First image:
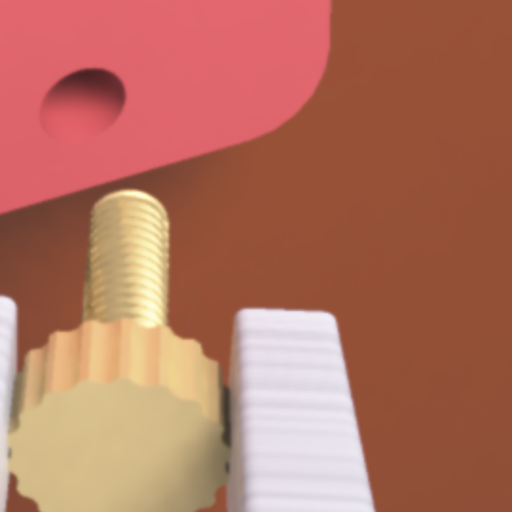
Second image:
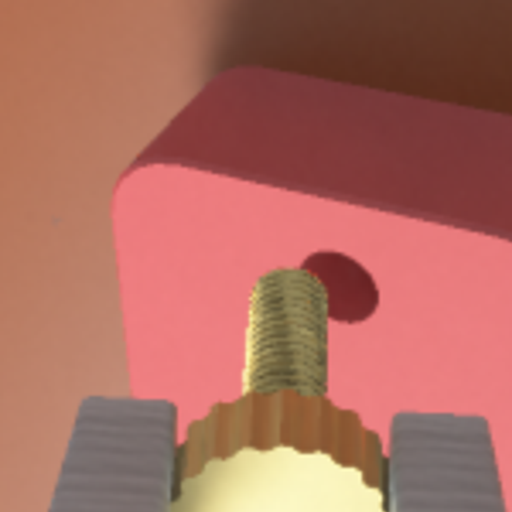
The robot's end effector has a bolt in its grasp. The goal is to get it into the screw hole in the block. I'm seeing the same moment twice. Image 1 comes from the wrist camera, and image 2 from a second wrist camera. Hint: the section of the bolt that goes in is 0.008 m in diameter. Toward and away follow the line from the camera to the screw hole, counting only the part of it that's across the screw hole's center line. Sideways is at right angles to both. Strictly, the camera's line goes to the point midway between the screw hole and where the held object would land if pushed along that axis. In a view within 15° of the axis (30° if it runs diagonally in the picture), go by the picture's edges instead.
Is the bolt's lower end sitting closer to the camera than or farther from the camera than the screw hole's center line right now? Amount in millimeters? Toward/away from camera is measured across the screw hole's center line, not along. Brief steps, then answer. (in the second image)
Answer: The second image: tip at (289, 295), screw hole at (338, 287)
The first image: tip at (129, 218), screw hole at (82, 105)
Let g be the gap along the axis, d the offset away from the second image's camera, and s the offset to the right in the second image
s ≈ -3.7 mm
In the second image it looks 3.5 mm out along the axis: 0.69 g + 0.72 d + 0.01 s = 3.5
In the first image it looks 12.0 mm out along the axis: 0.68 g - 0.49 d - 0.54 s = 12.0
Solving: g = 10.8 mm, d = -5.4 mm
Answer: Closer, 5.4 mm
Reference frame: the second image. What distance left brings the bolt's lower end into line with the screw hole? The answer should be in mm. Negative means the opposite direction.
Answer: -3.7
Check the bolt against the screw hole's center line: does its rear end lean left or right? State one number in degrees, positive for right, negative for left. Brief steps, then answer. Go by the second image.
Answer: Tip at (289, 295)
20 mm back along its center line: (282, 440)
If it were straight, that would be at (199, 422)
The difference has a component of 79.3 px right
At about 11.08 px/mm, that's 79.3 / 11.08 = 7.2 mm
Its rear end leans asin(7.2 / 20) = 21° that way, so its tip points left
Answer: 21
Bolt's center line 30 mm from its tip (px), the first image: (118, 459)
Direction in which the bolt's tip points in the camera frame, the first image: [0.04, -0.50, 0.86]
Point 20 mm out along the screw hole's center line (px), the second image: (259, 404)
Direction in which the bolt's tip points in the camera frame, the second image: [0.04, -0.50, 0.86]
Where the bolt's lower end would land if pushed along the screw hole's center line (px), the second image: (330, 236)
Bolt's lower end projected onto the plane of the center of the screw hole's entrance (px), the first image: (92, 152)
